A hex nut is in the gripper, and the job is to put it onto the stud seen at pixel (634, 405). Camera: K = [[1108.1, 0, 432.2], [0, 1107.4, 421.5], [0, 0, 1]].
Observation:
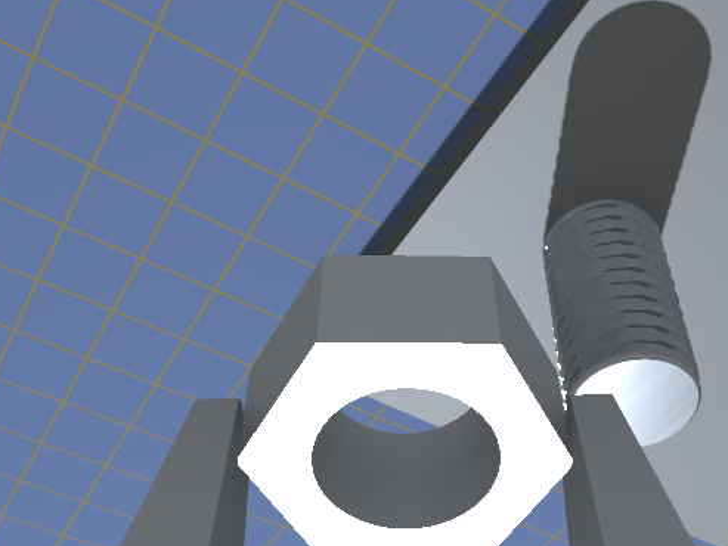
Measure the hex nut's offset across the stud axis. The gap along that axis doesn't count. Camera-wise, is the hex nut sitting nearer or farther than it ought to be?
nearer
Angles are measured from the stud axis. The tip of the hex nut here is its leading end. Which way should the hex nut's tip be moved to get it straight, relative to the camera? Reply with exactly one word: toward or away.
toward
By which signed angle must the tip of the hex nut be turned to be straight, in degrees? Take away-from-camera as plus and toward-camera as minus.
-7°
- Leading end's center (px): [404, 368]
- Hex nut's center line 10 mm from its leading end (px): [405, 435]
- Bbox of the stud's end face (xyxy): [570, 359, 698, 448]
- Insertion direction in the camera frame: [-0.03, -0.73, 0.69]
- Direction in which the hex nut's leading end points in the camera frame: [-0.03, -0.64, 0.77]
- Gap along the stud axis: 10.2 mm
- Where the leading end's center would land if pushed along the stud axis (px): [403, 300]
